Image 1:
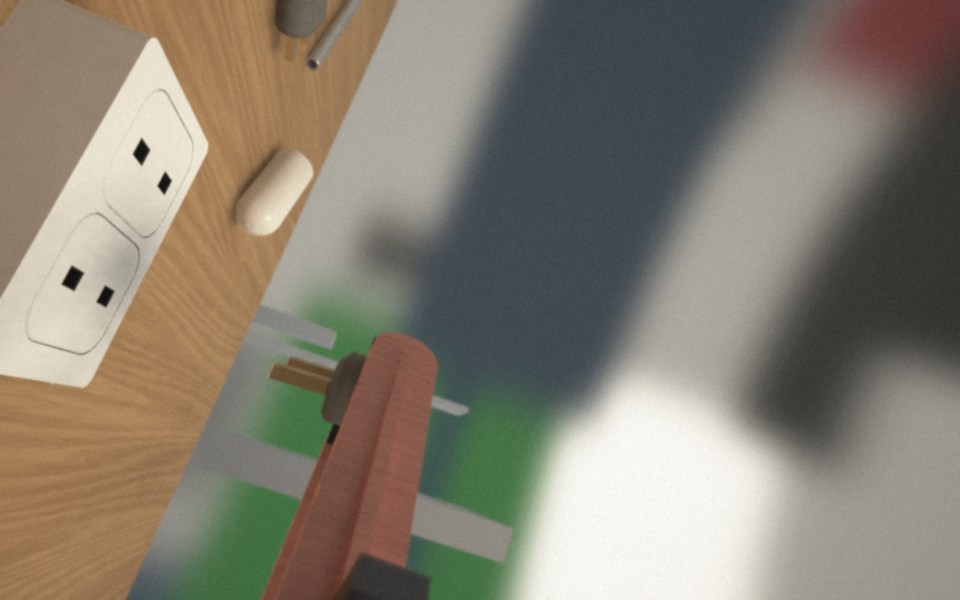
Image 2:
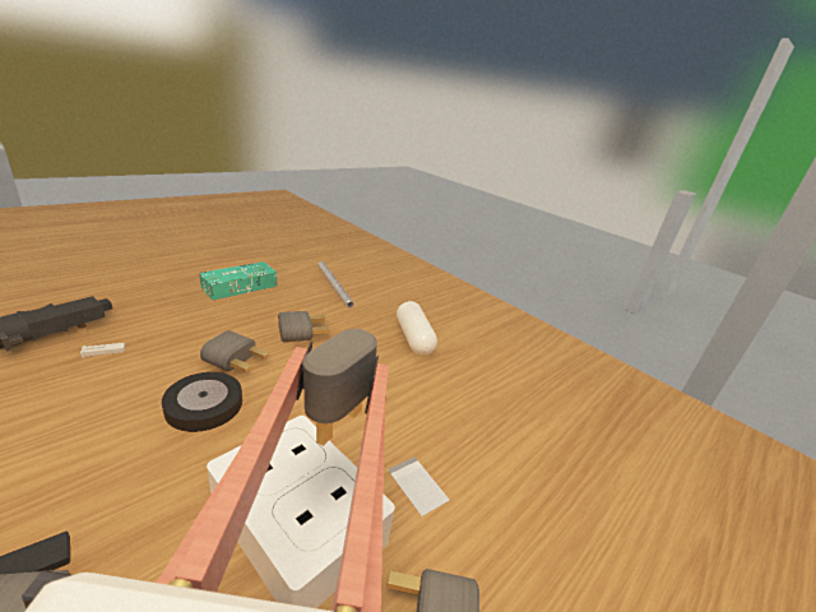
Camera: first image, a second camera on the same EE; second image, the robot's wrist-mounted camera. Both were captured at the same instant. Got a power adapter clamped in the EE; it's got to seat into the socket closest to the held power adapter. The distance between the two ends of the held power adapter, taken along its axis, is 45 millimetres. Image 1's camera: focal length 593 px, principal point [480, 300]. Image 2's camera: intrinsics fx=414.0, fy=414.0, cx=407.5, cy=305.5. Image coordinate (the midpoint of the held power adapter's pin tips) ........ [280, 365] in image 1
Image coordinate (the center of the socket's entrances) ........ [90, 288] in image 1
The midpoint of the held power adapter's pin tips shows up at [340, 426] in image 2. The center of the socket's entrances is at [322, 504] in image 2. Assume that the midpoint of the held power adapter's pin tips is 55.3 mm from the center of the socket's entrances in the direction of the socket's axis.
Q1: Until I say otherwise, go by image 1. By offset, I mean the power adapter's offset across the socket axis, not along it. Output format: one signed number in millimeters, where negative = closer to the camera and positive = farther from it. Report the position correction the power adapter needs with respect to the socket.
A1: -6
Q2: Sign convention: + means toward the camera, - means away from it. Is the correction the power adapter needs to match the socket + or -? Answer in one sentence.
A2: The correction is +.
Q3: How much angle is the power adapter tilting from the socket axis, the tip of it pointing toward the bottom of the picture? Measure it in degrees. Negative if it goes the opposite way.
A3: 1.8
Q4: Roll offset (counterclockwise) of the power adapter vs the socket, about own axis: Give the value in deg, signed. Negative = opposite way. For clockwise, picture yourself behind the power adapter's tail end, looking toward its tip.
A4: 12.5
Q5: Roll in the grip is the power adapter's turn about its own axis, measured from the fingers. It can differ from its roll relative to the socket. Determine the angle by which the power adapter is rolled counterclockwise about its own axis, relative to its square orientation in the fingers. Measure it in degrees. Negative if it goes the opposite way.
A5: -29.4
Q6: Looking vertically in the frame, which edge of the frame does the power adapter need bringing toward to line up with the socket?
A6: The top edge
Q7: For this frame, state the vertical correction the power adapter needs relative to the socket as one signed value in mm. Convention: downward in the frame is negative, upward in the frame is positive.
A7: +3 mm
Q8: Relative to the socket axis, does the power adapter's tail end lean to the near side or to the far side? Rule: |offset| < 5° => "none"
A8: none
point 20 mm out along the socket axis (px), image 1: [161, 312]
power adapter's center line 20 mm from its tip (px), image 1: [344, 385]
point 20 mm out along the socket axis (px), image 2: [323, 479]
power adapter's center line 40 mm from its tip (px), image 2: [341, 357]
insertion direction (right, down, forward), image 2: [-0.13, 0.87, 0.47]
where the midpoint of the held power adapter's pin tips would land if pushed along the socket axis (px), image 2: [334, 502]
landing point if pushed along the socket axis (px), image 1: [94, 301]
